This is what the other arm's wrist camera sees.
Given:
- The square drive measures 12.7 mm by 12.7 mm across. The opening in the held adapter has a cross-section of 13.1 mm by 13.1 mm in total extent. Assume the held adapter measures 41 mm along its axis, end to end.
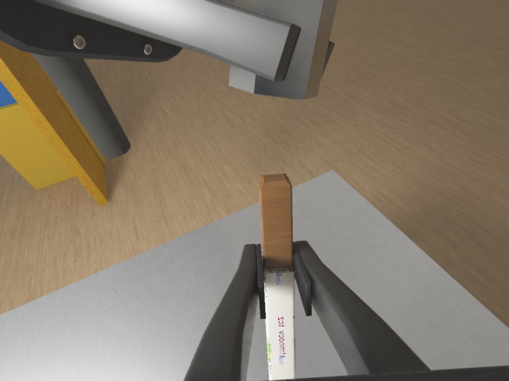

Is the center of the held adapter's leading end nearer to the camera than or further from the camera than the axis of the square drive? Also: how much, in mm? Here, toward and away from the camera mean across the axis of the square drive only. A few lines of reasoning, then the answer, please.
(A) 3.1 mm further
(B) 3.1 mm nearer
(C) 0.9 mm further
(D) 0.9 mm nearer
Leading end at (273, 91), square drive at (274, 177)
Gap along the axis ≈ 32.6 mm
Pushed straight on, it lands at (276, 180)
Its miss has a component of 2.5 px nearer to the camera
Scale that way ≈ 0.81 px/mm
Offset = 2.5 / 0.81 = 3.1 mm
Final answer: B
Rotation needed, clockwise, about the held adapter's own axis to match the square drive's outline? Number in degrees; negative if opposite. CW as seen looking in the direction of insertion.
2
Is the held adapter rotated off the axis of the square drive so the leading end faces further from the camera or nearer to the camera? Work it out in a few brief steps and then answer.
If it were straight, the held adapter would be seen about 89° from end-on
It's seen about 84° from end-on
Its rear end leans 89 - 84 = 5° nearer to the camera, so its leading end points further from the camera
Final answer: further
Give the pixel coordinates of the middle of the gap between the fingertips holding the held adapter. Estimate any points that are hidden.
(309, 58)
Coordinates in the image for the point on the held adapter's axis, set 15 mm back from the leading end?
(280, 42)
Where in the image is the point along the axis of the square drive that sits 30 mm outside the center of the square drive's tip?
(271, 99)
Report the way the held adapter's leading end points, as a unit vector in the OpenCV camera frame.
[-0.11, 0.89, 0.45]
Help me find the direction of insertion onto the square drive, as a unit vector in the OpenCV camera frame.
[0.06, 0.93, 0.36]
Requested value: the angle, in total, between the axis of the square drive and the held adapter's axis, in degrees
12
